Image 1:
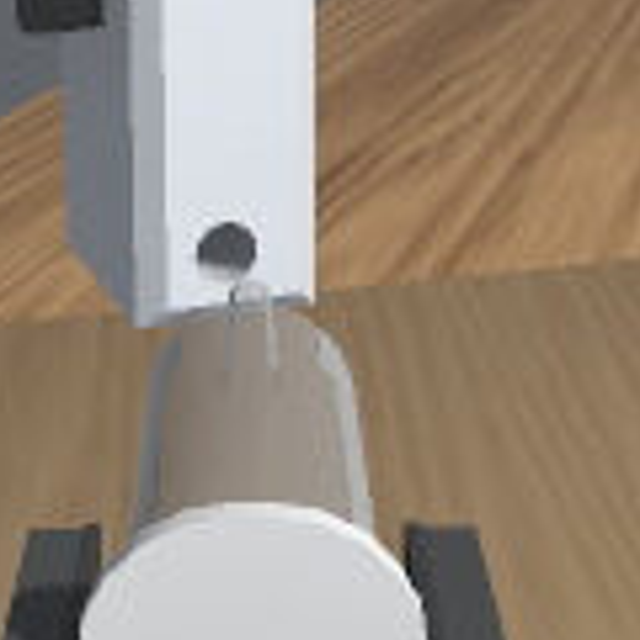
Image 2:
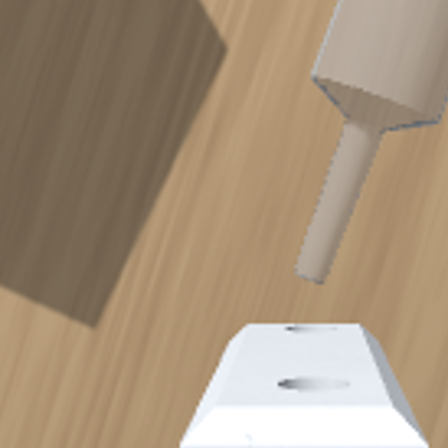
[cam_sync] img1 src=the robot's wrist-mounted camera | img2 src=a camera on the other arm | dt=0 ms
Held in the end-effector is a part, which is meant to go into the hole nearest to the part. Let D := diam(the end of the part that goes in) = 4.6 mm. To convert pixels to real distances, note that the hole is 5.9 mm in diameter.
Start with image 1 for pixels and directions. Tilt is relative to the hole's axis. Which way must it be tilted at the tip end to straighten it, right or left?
left
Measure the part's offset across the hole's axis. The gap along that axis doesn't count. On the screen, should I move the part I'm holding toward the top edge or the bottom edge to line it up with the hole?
top
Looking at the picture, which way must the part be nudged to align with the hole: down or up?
Up
